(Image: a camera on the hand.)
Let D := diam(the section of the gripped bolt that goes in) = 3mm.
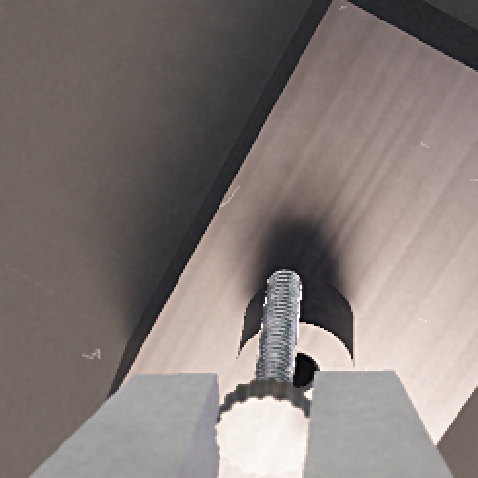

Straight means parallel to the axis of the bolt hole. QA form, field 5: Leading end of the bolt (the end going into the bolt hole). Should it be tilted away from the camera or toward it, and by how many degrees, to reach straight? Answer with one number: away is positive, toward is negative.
4°
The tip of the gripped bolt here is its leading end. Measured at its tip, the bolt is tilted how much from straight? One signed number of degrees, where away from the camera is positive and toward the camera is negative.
-4°
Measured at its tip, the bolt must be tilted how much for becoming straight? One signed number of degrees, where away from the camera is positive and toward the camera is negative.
+4°
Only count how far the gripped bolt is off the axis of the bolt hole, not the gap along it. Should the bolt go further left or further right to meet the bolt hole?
right
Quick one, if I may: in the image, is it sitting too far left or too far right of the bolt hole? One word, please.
left
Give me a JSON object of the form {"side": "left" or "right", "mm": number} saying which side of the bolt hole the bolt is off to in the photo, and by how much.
{"side": "left", "mm": 1.7}
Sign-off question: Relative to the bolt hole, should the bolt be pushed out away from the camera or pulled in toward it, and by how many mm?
Out away from the camera, 16.7 mm
